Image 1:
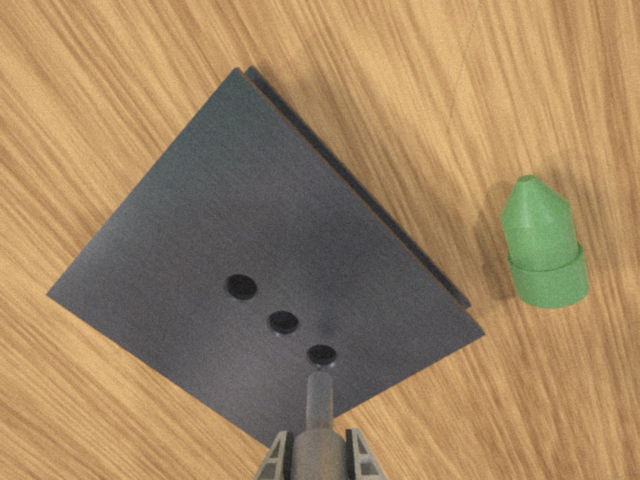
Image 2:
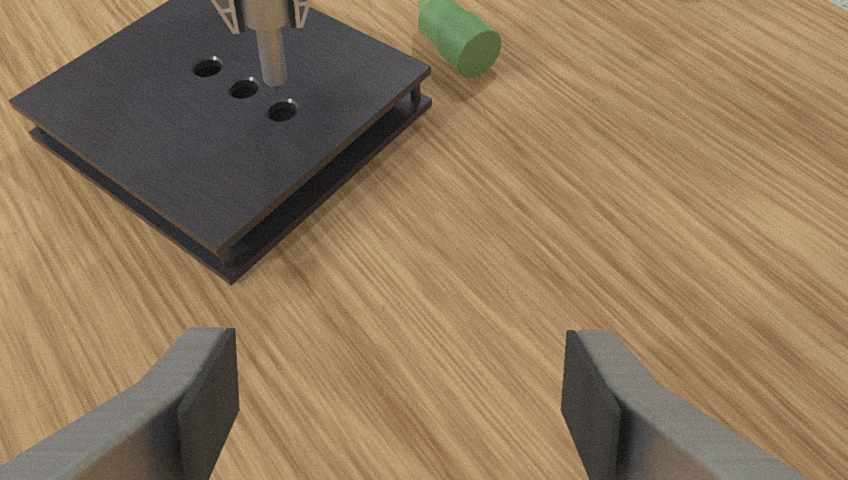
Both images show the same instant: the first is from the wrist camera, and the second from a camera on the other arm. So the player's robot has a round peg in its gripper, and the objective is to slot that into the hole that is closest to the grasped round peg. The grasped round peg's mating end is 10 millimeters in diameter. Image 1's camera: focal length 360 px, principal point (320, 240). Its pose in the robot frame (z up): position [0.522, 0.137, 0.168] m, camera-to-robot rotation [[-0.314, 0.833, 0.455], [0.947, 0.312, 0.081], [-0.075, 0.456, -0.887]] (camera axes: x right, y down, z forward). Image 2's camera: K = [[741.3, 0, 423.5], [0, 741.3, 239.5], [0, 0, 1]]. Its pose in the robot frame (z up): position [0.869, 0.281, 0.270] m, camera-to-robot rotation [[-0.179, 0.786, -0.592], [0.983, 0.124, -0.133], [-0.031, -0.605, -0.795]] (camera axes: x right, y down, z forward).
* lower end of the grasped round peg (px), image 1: (319, 369)
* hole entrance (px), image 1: (322, 356)
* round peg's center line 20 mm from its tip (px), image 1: (319, 408)
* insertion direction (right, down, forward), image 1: [0.07, -0.46, 0.89]
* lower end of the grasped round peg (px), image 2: (276, 90)
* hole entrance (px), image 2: (281, 109)
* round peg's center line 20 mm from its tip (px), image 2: (271, 51)
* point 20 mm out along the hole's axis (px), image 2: (273, 74)
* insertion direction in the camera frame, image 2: [0.03, 0.61, 0.80]
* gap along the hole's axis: 9.5 mm
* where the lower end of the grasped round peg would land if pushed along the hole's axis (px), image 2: (281, 106)
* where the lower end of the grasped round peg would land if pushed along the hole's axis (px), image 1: (321, 353)
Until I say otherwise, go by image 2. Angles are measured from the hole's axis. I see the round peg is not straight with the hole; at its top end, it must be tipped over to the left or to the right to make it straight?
It must be tipped to the left.
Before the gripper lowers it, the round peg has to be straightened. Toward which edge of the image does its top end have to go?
Left
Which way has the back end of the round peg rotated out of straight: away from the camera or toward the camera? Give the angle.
Away from the camera, 2.2°
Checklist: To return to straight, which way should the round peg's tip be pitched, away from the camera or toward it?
The tip should be pitched 2.2° away from the camera.
